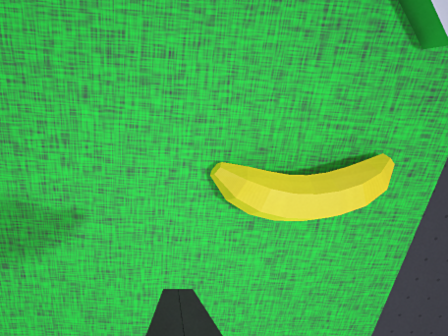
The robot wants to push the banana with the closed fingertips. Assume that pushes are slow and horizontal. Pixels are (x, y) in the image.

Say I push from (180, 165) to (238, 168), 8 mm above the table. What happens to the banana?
It slides along with almost no turn.
